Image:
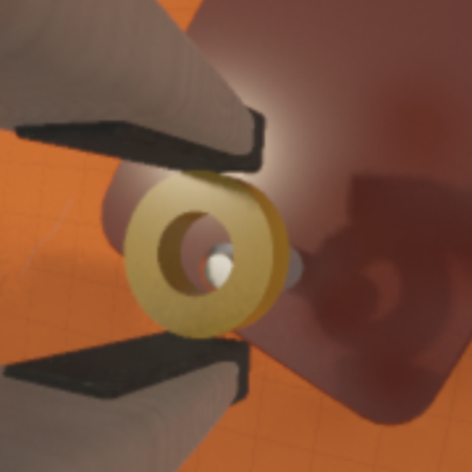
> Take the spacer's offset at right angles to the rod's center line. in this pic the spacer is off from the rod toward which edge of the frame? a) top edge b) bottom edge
a

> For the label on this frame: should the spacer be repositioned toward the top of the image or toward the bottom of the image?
Bottom
